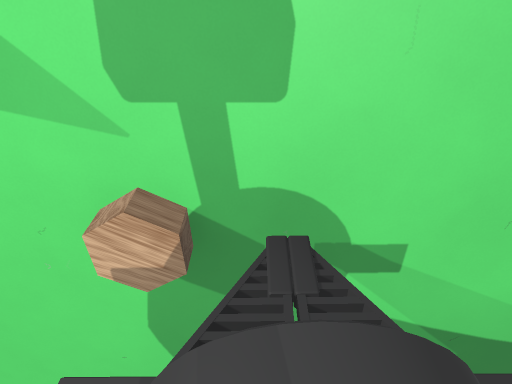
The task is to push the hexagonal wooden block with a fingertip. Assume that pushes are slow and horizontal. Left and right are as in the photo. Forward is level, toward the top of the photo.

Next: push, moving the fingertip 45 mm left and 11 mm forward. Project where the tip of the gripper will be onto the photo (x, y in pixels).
[168, 221]

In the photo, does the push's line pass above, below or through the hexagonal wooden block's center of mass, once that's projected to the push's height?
Above it

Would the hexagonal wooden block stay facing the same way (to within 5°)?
No

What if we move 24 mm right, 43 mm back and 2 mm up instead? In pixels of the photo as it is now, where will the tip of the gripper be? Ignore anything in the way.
[334, 316]
